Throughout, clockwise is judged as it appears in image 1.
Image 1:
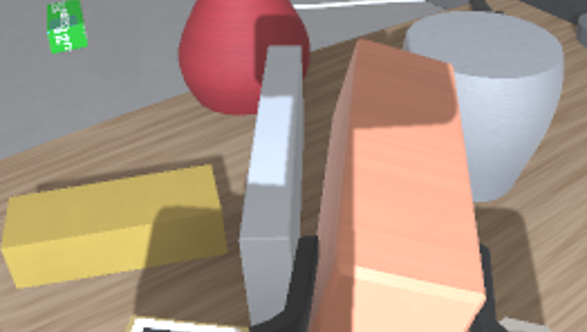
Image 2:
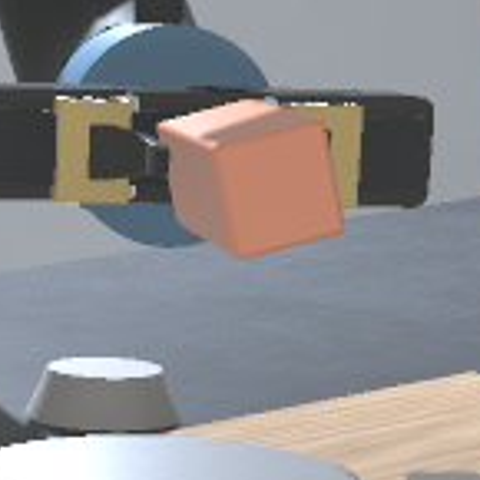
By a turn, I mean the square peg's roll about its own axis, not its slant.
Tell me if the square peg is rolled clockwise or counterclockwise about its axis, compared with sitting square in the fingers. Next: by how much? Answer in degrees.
15.4° clockwise
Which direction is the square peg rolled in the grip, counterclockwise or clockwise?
Clockwise
